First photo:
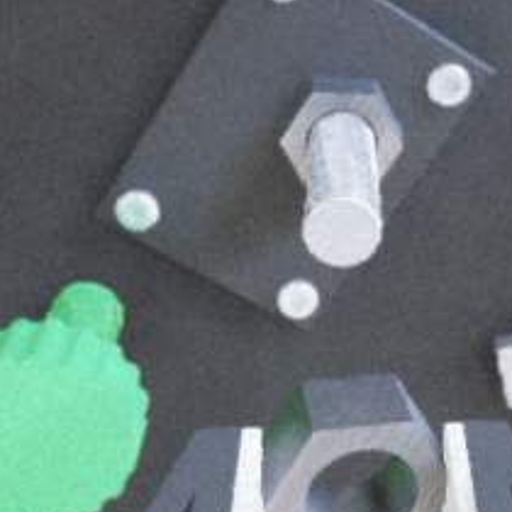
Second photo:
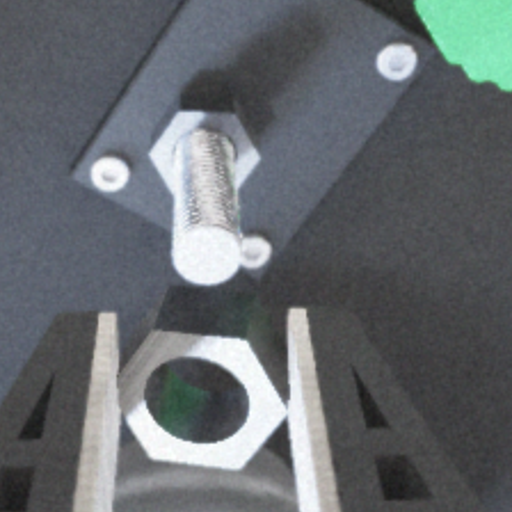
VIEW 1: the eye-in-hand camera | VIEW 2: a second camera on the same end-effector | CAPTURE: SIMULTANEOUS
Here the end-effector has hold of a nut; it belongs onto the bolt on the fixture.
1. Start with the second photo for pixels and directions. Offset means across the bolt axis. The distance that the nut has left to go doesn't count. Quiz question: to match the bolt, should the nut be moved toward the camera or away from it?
Away from it
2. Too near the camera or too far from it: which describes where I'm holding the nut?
Too near the camera.
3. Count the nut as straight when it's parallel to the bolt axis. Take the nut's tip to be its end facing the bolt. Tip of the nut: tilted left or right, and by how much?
Right by 11°
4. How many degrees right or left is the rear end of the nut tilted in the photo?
11° left.
